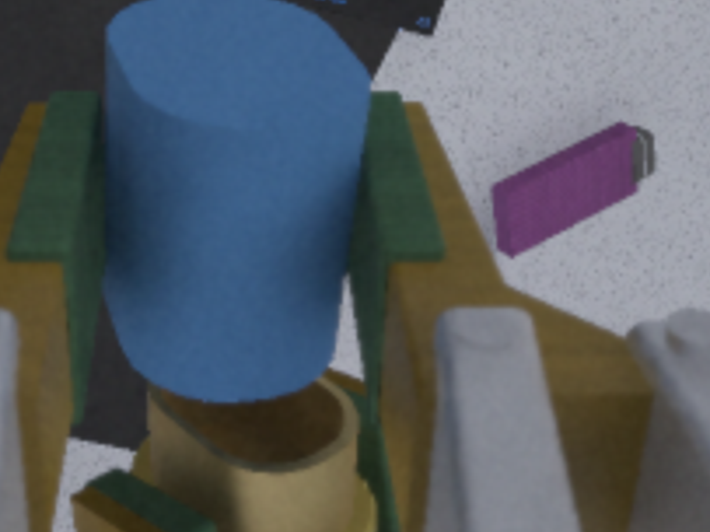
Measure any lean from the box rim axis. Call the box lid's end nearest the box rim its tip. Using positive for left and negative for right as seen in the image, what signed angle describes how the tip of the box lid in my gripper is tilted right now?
4°
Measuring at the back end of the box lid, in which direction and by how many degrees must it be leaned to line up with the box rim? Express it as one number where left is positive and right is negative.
+4°
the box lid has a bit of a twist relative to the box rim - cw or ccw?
cw
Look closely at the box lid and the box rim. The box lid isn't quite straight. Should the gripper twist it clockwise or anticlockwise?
anticlockwise
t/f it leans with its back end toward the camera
true
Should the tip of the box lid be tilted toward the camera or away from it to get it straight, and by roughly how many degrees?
Toward the camera, 2°
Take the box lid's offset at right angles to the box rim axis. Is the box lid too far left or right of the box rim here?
left
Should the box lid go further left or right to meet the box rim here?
right
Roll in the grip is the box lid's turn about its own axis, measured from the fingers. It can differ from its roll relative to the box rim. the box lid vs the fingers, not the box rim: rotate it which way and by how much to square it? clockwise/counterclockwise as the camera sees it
clockwise, 16°
